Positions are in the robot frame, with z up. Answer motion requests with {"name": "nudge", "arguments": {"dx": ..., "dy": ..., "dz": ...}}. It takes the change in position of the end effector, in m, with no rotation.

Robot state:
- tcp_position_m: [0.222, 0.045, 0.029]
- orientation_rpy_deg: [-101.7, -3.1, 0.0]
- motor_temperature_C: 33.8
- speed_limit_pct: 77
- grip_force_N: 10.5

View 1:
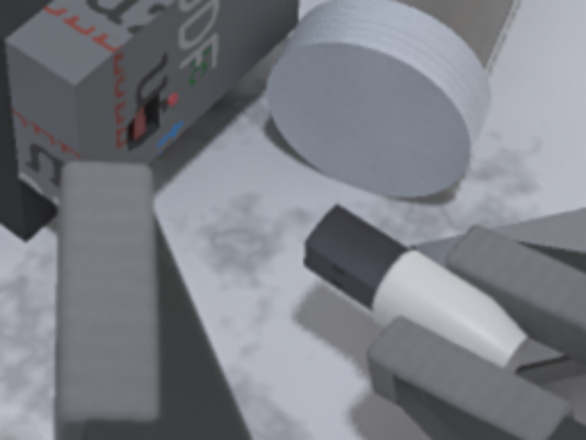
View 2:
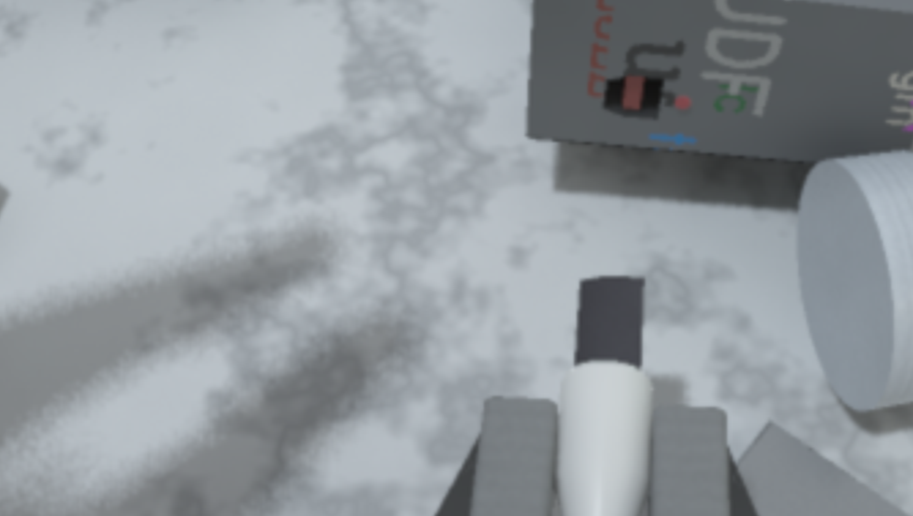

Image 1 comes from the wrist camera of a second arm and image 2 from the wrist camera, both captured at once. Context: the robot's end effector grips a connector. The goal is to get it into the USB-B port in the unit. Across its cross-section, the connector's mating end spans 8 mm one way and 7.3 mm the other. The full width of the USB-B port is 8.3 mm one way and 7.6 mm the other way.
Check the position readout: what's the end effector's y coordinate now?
0.045 m
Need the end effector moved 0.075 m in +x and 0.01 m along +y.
{"name": "nudge", "arguments": {"dx": 0.075, "dy": 0.010, "dz": 0.000}}
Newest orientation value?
[-101.7, -3.1, 0.0]
